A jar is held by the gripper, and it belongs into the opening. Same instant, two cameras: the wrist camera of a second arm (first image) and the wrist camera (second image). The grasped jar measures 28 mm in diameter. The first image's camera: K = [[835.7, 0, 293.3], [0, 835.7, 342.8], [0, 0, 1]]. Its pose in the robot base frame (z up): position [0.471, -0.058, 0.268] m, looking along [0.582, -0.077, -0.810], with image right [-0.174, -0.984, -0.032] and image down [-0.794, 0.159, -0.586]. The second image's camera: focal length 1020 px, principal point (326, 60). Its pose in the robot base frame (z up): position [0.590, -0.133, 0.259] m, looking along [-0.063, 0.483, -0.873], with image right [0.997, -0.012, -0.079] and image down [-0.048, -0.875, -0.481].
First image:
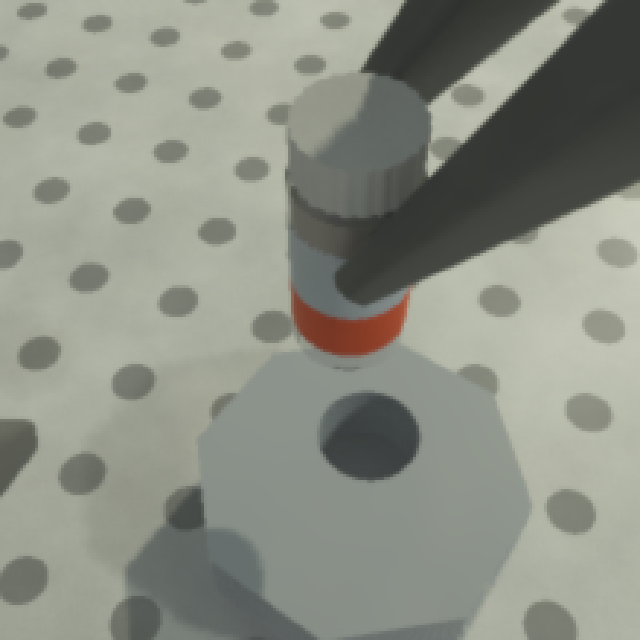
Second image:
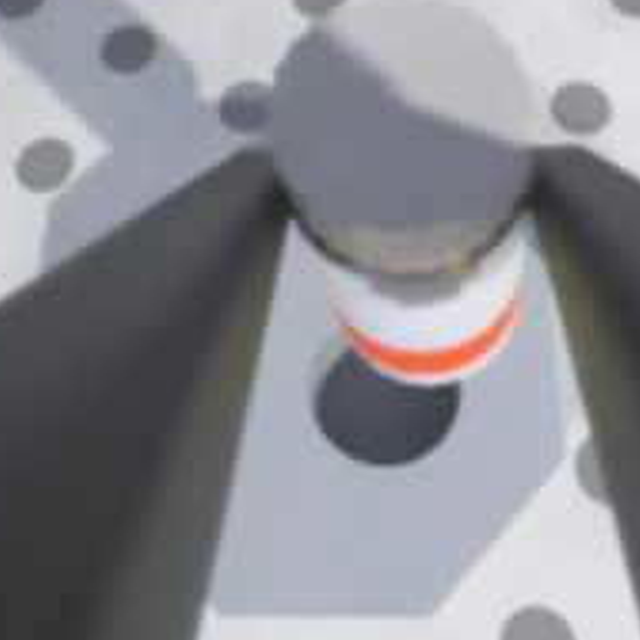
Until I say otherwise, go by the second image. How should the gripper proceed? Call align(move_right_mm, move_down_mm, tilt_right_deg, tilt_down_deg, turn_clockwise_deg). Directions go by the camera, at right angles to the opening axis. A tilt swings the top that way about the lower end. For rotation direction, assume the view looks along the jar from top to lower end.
align(-7.9, 5.3, 3, 0, 0)
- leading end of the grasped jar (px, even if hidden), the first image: (348, 326)
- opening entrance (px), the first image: (368, 434)
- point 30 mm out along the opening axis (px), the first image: (373, 376)
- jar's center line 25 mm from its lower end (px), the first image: (351, 264)
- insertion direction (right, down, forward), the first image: [0.03, 0.59, 0.81]
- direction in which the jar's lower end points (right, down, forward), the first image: [0.02, 0.55, 0.84]
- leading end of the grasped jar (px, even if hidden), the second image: (426, 295)
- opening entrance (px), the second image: (384, 385)
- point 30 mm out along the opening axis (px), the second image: (379, 348)
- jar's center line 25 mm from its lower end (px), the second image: (418, 243)
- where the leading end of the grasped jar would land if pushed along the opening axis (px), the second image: (424, 356)
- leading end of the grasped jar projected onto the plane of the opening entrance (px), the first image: (344, 414)
